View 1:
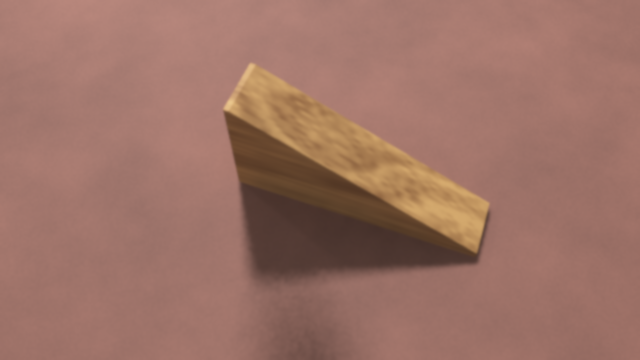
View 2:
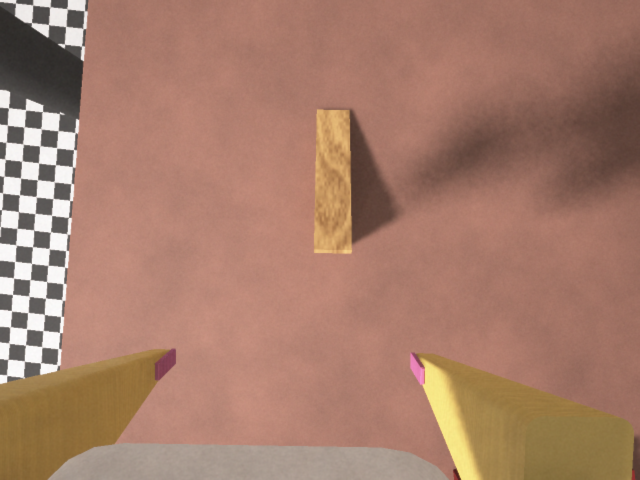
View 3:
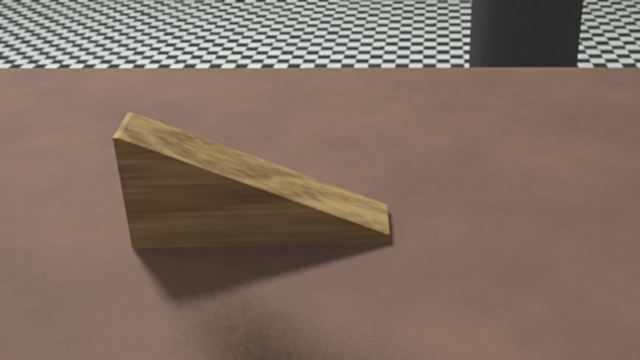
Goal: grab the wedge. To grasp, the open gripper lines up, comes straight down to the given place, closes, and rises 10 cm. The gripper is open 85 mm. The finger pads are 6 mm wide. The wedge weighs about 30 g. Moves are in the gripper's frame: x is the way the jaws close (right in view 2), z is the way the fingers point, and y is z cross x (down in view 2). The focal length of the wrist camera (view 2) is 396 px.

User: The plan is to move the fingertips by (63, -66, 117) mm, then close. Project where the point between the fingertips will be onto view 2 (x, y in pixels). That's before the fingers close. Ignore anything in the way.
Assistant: (405, 195)

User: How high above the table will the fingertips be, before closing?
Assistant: 19 mm

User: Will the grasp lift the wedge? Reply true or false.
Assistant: false

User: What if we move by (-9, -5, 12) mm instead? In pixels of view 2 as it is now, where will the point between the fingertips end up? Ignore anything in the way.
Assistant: (272, 335)

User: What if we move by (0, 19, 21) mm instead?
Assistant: (296, 385)

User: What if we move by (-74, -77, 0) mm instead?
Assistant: (86, 140)

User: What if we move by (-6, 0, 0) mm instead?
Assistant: (277, 357)

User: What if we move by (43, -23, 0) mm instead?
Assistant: (412, 295)

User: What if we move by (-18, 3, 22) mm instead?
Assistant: (253, 345)

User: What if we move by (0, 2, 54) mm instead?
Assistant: (300, 324)
